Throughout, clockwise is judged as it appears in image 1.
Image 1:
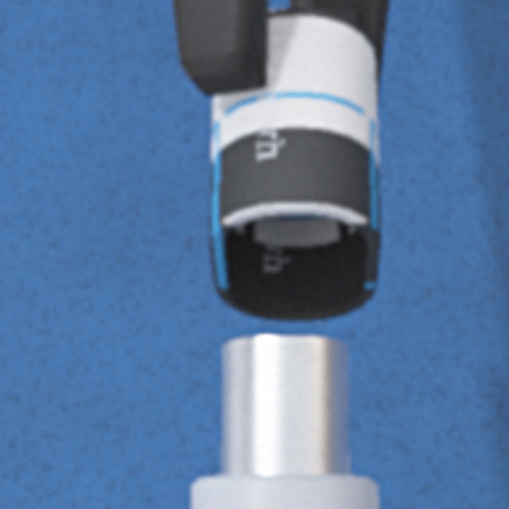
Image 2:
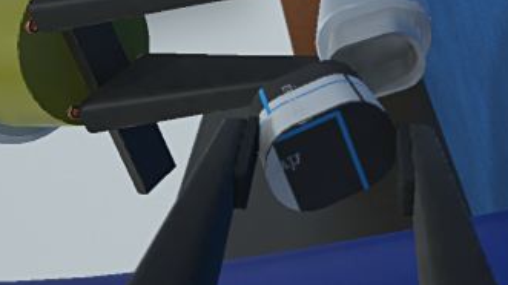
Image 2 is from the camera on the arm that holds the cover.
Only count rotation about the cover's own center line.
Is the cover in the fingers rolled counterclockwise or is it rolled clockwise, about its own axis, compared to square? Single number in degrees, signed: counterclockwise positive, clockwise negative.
-22
